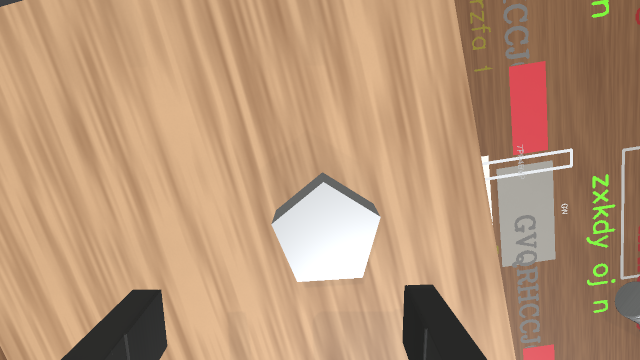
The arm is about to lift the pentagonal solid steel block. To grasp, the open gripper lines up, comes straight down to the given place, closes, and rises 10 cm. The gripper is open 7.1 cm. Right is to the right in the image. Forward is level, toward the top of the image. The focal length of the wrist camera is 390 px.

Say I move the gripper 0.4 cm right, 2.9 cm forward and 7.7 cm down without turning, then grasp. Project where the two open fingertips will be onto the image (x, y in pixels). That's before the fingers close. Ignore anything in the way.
[229, 172] and [379, 170]

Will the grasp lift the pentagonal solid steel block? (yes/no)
no

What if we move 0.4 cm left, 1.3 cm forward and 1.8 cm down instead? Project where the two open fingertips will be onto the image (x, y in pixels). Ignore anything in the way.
[170, 253] and [382, 249]

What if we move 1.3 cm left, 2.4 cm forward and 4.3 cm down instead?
[167, 202] and [349, 199]
